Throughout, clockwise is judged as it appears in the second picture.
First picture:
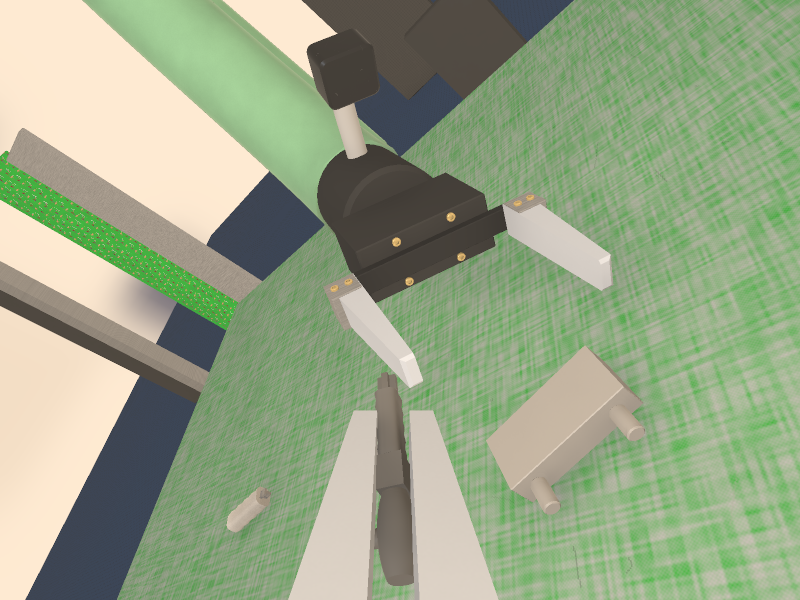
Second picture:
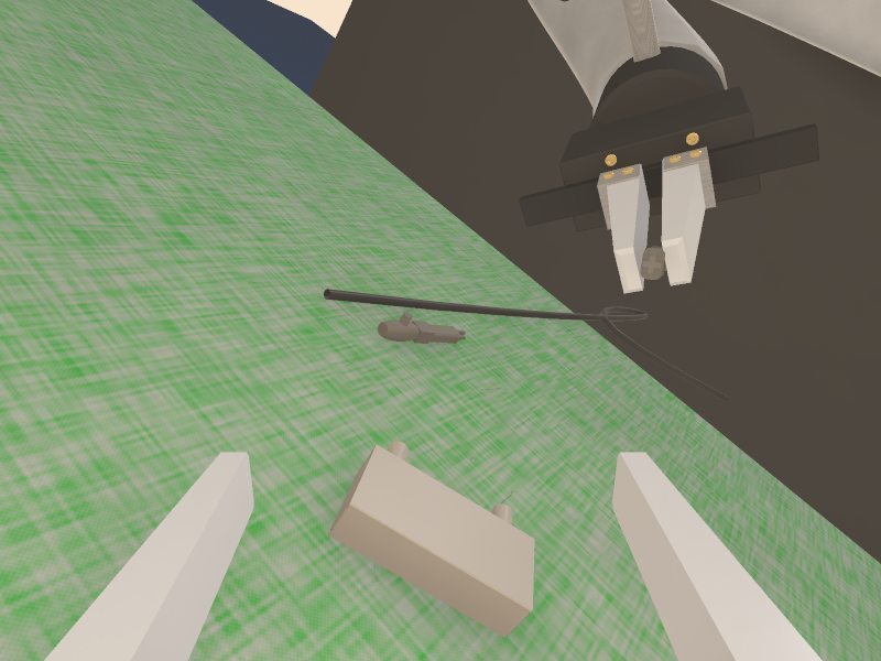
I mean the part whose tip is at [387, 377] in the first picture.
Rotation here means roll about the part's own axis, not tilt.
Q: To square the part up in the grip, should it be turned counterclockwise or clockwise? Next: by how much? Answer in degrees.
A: counterclockwise, 17.9°
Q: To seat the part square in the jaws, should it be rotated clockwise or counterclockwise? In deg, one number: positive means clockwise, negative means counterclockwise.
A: -17.9
